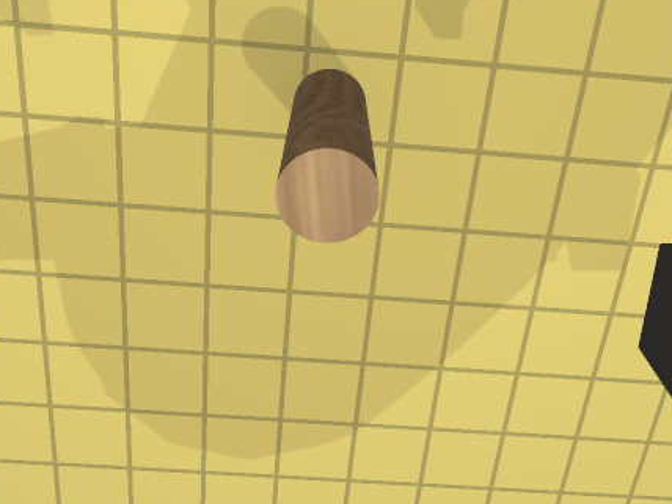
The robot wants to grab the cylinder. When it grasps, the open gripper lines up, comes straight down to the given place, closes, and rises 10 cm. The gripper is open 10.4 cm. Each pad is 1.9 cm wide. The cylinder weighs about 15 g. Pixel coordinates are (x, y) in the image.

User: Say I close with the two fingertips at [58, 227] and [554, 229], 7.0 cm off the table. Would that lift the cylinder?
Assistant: No.
